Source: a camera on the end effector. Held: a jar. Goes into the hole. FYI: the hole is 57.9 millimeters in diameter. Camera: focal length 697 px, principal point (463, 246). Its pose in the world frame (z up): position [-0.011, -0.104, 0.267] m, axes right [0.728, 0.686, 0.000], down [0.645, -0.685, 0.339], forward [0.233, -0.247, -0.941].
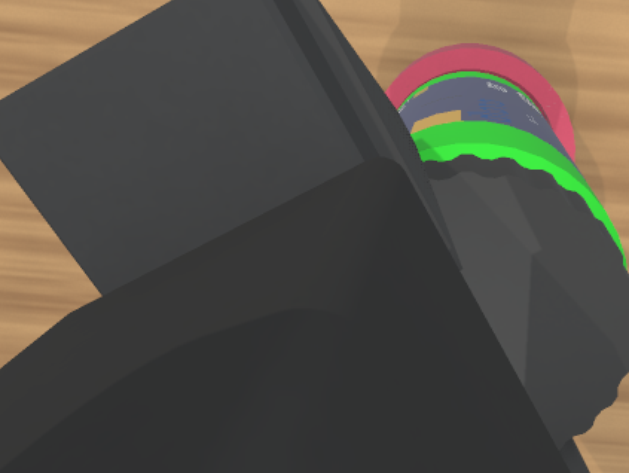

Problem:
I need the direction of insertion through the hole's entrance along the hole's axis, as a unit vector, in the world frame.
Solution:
[0.00, 0.00, -1.00]
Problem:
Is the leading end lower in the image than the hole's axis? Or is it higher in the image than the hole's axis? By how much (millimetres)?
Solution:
1.6 mm higher
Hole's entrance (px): (470, 156)
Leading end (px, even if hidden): (468, 155)
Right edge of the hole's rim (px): (555, 156)
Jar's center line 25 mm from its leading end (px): (468, 173)
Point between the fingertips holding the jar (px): (473, 278)
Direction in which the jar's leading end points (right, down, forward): [0.00, -0.34, 0.94]
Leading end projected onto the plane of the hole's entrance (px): (468, 152)
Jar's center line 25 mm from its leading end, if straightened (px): (468, 173)
